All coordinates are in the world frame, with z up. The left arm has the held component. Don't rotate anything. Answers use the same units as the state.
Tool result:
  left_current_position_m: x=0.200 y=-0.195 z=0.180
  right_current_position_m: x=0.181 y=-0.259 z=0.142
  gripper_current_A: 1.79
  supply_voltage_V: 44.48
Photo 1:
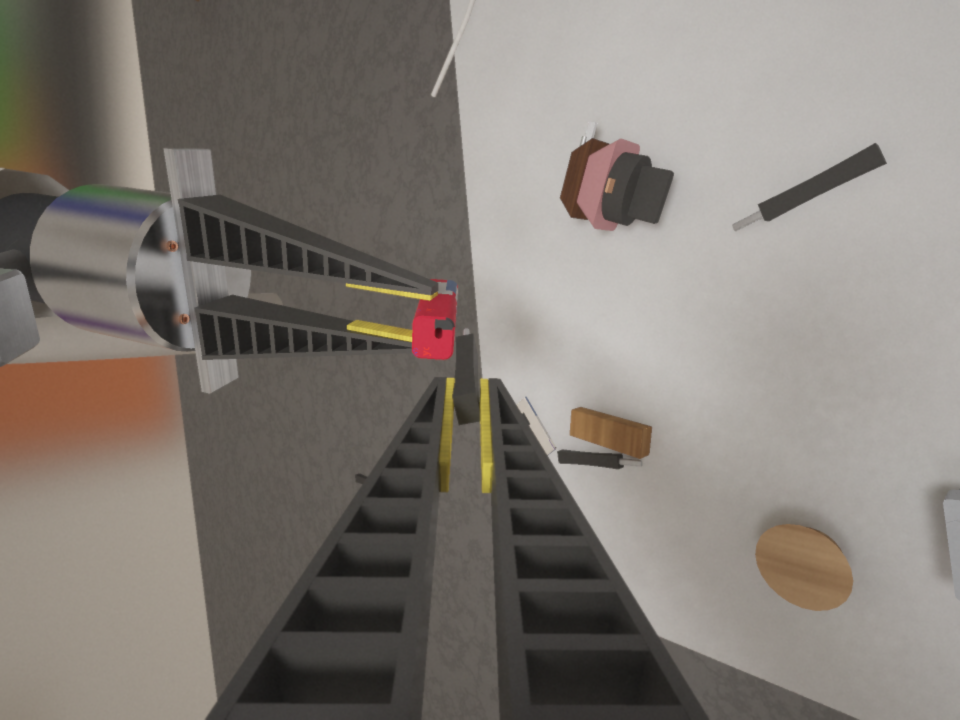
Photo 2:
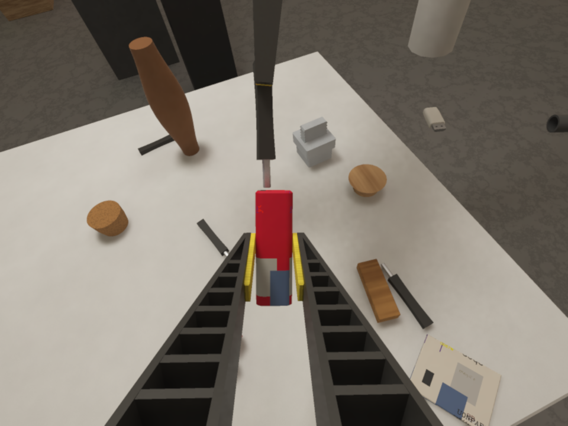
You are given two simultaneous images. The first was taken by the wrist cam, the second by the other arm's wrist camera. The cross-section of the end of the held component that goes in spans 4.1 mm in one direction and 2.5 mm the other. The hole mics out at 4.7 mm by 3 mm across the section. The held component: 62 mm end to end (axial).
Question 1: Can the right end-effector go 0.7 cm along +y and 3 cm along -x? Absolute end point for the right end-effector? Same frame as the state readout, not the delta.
x=0.151 y=-0.252 z=0.142
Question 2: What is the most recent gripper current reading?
1.79 A
